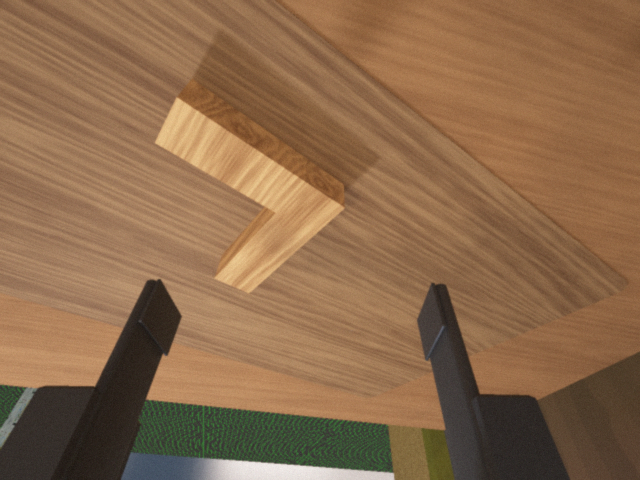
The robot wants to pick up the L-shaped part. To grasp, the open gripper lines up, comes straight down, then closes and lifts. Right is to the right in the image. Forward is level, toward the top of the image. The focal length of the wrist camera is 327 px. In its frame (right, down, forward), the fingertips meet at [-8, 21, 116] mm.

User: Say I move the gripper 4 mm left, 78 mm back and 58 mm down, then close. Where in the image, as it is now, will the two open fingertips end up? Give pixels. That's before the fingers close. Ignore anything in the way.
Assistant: [234, 293] and [371, 295]

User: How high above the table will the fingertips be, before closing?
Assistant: 15 mm

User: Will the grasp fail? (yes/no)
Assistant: yes

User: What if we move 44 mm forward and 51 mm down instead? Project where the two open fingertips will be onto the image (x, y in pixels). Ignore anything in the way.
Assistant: [180, 114] and [423, 115]

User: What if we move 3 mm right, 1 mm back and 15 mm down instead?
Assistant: [193, 268] and [423, 271]

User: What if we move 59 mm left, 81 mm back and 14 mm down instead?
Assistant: [123, 358] and [280, 361]

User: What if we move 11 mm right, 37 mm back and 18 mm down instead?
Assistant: [233, 312] and [421, 315]
